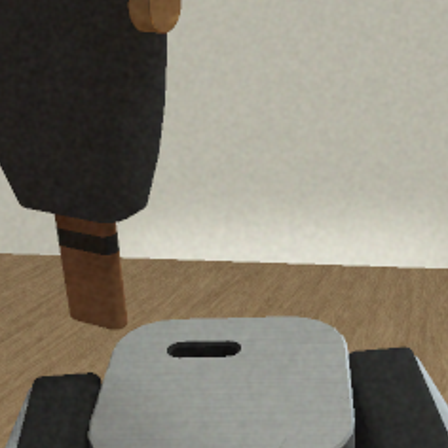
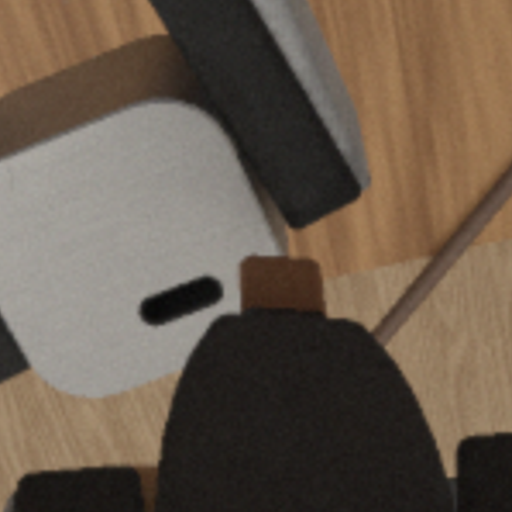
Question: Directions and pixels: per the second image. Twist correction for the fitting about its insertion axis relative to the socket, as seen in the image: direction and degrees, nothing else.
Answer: counterclockwise 27°
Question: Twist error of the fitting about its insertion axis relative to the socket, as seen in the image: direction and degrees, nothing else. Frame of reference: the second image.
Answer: clockwise 27°
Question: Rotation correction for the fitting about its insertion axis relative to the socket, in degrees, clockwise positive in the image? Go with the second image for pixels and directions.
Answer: -27
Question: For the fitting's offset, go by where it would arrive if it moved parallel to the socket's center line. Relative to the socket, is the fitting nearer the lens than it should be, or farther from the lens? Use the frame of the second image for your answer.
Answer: Nearer
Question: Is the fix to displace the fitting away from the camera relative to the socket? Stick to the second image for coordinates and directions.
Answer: Yes
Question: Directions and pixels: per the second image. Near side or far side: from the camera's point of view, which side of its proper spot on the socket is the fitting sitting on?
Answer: Near side
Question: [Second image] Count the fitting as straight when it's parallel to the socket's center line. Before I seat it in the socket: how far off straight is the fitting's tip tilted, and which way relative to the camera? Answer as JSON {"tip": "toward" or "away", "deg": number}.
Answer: {"tip": "toward", "deg": 2}
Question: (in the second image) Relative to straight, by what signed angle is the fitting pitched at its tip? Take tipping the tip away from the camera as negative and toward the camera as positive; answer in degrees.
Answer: +2°
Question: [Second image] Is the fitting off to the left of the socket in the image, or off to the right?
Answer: It's off to the right.
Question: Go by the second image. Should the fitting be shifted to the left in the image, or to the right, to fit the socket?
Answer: It should be shifted to the left.
